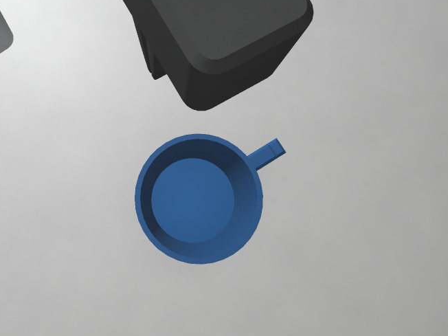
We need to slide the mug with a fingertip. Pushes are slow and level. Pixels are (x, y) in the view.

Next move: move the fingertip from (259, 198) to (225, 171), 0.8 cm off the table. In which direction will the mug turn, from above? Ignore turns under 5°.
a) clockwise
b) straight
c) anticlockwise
c
